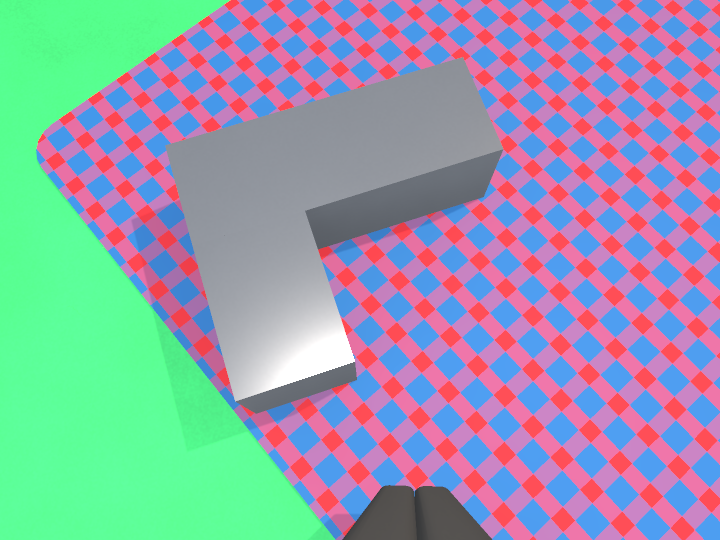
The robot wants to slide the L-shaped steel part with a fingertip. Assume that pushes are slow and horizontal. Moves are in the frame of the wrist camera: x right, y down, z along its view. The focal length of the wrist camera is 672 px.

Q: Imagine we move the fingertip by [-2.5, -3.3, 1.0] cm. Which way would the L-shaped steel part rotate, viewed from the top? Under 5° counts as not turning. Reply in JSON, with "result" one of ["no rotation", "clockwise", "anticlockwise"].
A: {"result": "clockwise"}
